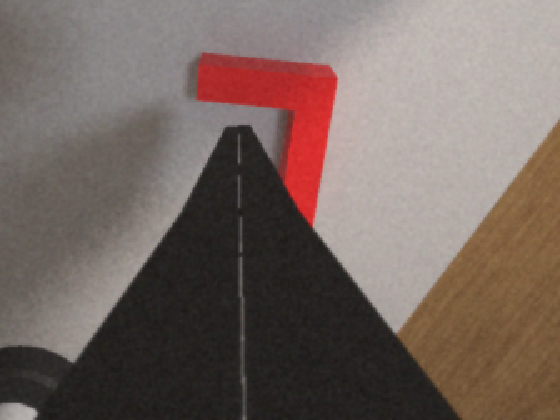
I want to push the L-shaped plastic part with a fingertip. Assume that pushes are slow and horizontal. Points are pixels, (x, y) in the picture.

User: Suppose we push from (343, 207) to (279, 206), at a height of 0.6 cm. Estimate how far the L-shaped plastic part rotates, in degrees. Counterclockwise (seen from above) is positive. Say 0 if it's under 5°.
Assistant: -20
